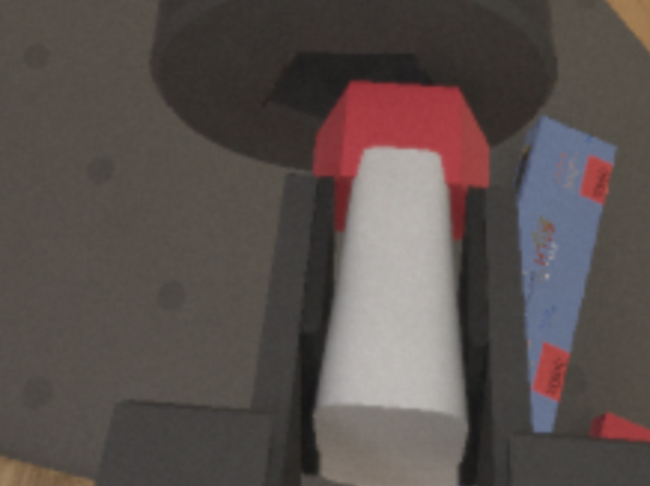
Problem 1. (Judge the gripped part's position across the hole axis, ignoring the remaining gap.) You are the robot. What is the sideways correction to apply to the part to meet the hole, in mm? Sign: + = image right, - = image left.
-6.0 mm
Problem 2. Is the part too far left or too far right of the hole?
right
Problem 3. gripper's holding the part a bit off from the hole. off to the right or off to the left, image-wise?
to the right
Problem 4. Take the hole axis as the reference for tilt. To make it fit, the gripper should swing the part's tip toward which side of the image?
Left
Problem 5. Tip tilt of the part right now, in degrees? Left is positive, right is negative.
-3°
